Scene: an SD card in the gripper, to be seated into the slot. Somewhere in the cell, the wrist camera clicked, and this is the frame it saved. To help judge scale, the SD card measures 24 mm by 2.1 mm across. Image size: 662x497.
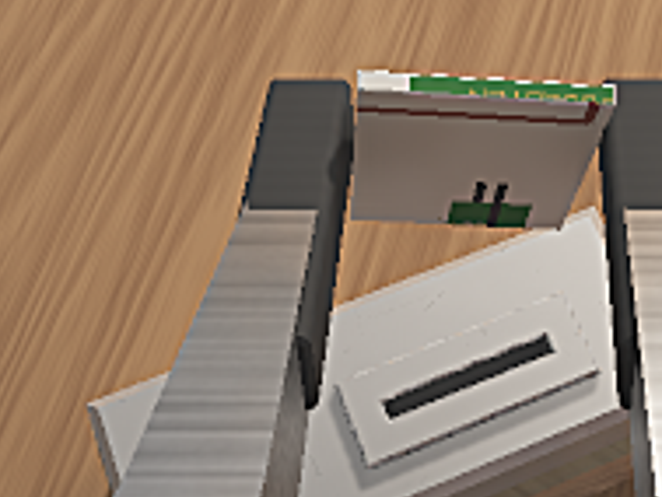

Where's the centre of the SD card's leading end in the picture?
[456, 217]
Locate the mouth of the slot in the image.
[468, 376]
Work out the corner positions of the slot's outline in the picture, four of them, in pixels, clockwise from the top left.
[381, 401], [545, 334], [553, 351], [388, 419]
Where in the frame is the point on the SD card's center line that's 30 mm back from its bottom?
[485, 97]
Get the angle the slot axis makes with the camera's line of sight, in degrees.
16°
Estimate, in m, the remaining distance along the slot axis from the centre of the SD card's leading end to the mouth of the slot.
0.0404 m
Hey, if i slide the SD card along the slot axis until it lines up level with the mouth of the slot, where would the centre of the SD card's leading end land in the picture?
[455, 325]
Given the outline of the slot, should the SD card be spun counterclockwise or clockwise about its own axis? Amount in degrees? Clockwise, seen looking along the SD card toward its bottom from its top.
counterclockwise, 23°
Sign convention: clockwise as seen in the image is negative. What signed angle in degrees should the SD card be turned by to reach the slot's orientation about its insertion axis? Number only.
23
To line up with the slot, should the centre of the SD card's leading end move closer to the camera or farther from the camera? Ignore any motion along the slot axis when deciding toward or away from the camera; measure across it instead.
closer
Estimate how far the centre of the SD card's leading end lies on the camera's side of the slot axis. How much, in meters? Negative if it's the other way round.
-0.0072
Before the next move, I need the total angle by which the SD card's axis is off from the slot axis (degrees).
5°
